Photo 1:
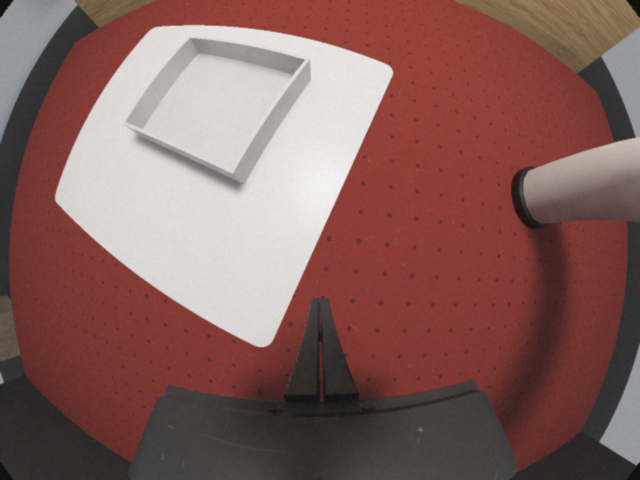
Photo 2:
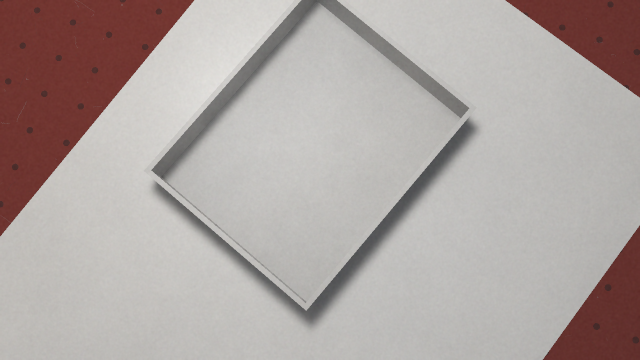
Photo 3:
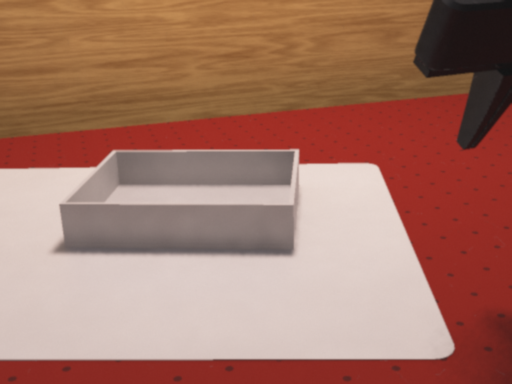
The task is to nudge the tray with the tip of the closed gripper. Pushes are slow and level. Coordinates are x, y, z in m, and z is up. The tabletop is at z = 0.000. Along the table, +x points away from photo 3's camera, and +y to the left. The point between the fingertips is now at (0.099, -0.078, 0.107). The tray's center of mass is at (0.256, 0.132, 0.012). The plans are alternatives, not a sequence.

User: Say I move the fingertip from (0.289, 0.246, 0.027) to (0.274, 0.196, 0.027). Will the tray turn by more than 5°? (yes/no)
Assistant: no

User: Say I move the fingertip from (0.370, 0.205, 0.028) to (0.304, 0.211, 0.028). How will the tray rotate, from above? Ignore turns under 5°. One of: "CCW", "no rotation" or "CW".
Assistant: CCW

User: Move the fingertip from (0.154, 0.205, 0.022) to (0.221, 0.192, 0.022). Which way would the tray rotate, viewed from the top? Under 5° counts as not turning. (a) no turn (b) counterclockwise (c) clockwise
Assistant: c

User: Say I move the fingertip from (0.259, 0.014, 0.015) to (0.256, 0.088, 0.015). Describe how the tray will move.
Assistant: It slides along with almost no turn.

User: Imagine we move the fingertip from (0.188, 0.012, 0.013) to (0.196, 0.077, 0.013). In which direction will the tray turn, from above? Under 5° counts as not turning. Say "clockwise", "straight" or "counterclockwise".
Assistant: clockwise

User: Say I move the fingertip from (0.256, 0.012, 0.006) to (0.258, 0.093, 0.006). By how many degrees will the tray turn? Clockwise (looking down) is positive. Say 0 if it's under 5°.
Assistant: 0

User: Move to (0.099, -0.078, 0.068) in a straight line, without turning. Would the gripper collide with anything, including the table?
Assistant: No

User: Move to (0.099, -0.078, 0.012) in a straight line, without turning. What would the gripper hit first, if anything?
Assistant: Nothing

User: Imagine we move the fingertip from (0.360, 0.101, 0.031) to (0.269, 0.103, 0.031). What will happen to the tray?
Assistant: It slides, and turns clockwise by about 20° (seen from above).

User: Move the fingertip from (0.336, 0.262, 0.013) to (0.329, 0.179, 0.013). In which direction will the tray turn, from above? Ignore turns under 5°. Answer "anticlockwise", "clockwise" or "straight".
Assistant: clockwise
